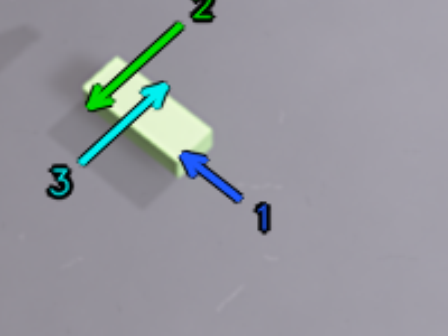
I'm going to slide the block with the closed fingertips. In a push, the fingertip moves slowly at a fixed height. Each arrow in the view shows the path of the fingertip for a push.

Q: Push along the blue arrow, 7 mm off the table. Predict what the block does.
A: It slides along with almost no turn.
